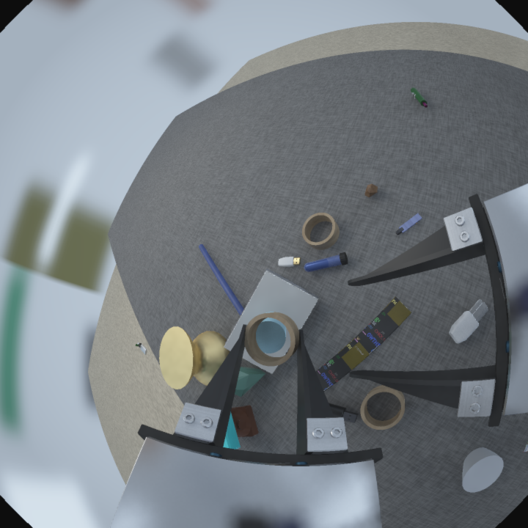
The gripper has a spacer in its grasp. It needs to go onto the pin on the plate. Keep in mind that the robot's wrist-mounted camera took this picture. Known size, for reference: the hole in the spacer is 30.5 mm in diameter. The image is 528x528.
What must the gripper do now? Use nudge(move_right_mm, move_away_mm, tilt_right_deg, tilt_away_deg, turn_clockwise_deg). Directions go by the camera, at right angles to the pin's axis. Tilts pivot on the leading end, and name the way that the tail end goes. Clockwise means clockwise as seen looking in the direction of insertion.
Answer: nudge(-4.7, 3.3, 17, 4, 0)
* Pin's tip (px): (268, 337)
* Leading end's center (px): (275, 337)
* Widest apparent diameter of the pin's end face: 35 px
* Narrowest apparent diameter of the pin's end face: 32 px
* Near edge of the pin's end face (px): (272, 321)
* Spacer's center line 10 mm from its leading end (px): (270, 339)
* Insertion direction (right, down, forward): [0.10, 0.03, 0.99]
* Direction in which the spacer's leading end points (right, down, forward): [0.38, 0.16, 0.91]
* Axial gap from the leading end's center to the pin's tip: 5.7 mm
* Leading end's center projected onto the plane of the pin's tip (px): (275, 334)
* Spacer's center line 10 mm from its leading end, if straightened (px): (274, 341)
